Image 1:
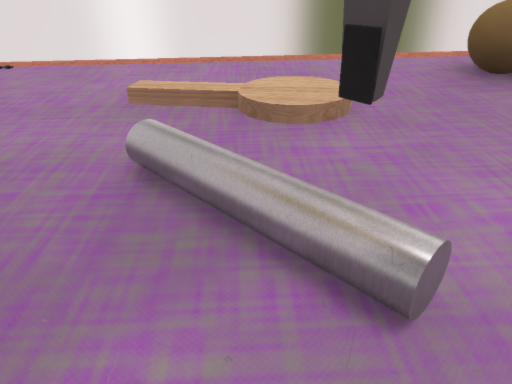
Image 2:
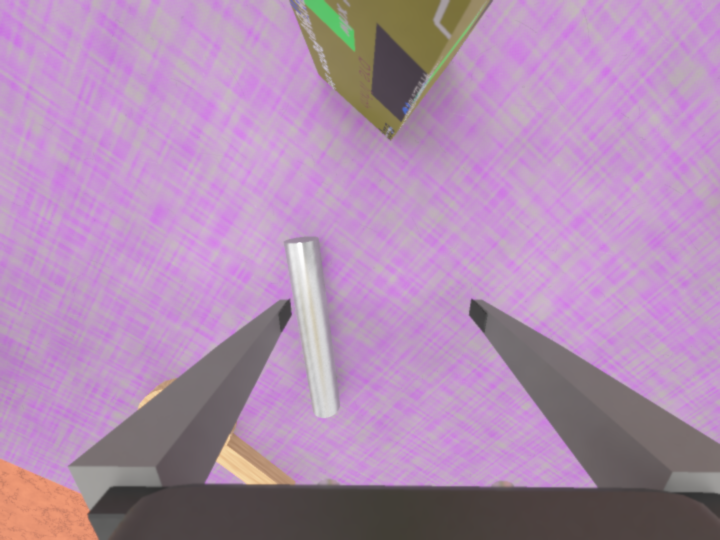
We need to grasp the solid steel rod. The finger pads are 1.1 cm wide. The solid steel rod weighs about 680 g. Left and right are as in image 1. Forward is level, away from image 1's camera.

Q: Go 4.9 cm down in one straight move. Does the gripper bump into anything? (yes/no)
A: yes
